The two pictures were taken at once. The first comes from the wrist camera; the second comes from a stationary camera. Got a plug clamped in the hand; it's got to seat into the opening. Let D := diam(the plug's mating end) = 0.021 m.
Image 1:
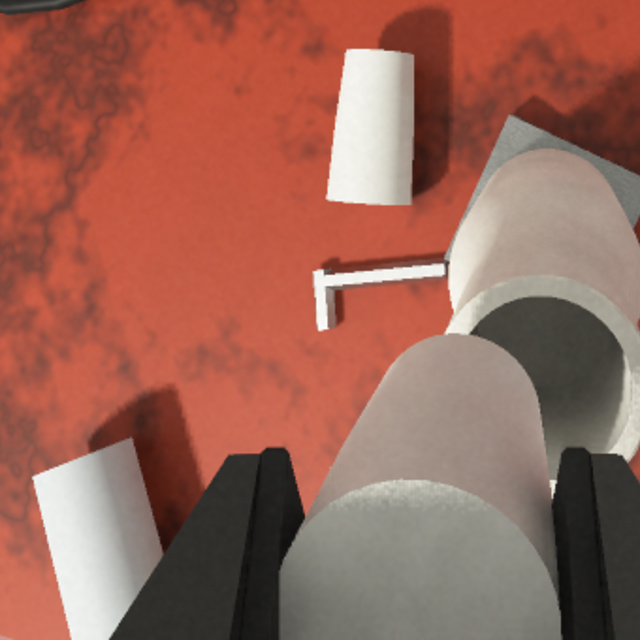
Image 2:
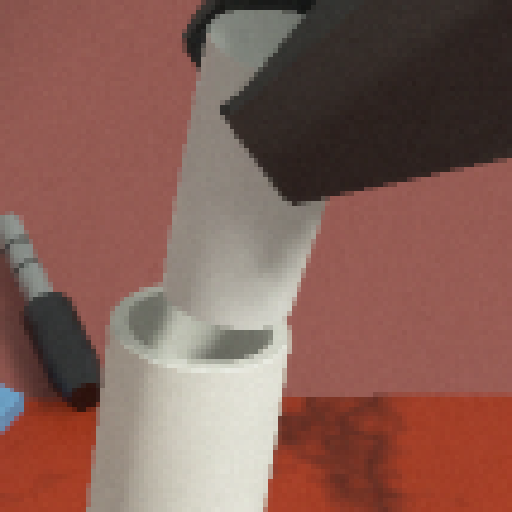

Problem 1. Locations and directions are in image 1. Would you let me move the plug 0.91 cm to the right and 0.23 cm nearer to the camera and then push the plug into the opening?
No. Swing the plug's tail end 5° nearer to the camera, pivoting on its tip. Then make that move, and slide it straight in.

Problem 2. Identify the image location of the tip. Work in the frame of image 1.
(457, 416)

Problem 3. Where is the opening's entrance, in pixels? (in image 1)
(542, 387)

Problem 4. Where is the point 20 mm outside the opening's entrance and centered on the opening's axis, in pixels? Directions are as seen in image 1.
(540, 442)

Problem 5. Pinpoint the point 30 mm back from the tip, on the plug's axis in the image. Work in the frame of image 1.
(428, 560)

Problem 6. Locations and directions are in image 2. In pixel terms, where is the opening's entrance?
(200, 325)

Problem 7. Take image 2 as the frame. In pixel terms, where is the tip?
(226, 297)

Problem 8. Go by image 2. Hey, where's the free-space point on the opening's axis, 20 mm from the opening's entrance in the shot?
(216, 202)

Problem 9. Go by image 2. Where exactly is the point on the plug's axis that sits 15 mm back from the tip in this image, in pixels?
(249, 203)

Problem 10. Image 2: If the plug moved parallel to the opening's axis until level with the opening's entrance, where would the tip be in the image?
(217, 357)

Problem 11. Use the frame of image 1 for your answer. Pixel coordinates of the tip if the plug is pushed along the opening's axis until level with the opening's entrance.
(464, 391)

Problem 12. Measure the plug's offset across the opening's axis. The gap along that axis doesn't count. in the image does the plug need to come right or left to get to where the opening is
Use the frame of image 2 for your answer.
left

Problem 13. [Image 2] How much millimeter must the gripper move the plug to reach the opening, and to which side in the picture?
3.1 mm to the left

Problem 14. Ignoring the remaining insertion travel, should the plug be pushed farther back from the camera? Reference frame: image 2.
Yes.

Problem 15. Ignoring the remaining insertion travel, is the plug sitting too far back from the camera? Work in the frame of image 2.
No.
